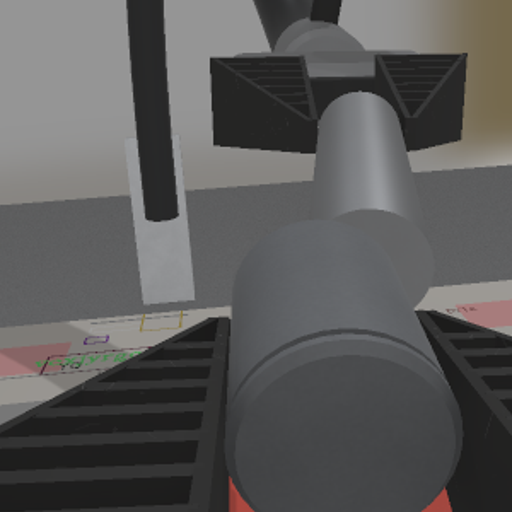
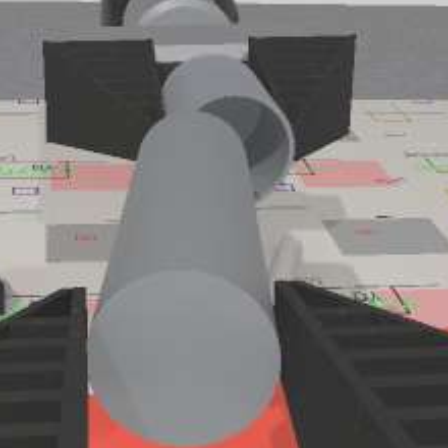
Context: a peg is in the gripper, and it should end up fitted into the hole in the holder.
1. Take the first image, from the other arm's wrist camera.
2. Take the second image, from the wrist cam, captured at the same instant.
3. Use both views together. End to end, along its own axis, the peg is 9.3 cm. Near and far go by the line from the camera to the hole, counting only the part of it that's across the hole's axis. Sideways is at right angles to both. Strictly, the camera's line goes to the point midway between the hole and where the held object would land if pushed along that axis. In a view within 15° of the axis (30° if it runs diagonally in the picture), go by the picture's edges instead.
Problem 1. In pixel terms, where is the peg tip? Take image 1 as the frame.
[368, 268]
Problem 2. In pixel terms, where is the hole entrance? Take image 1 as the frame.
[315, 298]
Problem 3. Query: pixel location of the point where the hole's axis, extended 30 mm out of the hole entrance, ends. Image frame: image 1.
[304, 237]
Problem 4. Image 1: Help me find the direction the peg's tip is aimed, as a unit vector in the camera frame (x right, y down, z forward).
[-0.07, 0.39, -0.92]
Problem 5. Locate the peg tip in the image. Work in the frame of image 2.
[191, 164]
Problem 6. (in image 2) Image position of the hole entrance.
[232, 151]
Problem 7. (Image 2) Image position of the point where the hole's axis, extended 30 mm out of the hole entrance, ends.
[254, 196]
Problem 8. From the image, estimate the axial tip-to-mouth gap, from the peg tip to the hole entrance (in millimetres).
10.8
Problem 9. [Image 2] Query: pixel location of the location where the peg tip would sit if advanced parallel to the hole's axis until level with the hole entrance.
[187, 149]
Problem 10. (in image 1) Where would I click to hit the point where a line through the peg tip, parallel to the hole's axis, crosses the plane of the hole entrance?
[377, 292]
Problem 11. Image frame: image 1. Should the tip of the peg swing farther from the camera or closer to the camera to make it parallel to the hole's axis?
closer
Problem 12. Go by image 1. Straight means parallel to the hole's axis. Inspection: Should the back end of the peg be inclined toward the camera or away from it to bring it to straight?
The back end should be inclined 2° away from the camera.
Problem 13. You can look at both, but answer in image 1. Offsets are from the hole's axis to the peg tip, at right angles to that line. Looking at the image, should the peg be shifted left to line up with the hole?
Yes
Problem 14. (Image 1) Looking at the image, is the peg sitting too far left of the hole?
No
